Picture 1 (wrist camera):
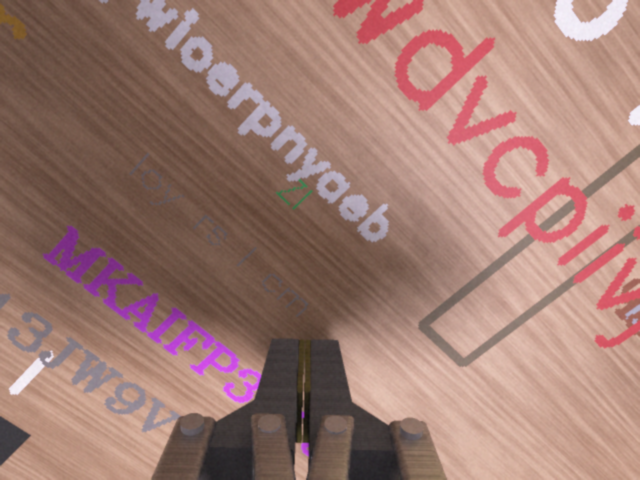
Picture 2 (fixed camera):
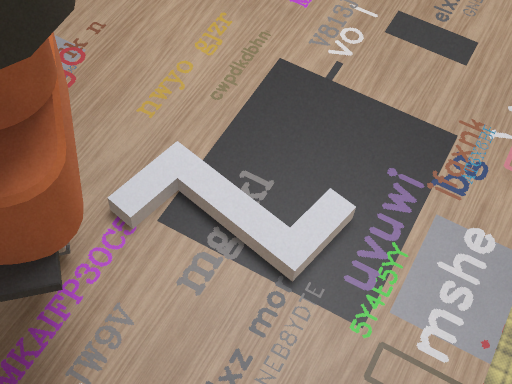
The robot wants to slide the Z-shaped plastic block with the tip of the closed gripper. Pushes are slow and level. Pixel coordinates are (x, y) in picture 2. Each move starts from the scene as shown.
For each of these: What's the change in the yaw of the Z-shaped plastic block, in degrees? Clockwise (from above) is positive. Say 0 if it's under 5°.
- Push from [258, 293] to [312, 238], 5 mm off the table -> -26
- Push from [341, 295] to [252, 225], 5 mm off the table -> 0
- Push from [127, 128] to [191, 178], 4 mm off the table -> 0
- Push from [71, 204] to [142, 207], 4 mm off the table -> 0
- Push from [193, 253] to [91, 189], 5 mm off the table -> 23
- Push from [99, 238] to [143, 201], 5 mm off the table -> 14
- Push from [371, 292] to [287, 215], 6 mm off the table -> -12
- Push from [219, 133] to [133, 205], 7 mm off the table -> -40
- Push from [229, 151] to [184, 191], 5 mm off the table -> -25
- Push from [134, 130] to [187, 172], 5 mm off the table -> 0
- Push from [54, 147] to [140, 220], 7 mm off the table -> -16
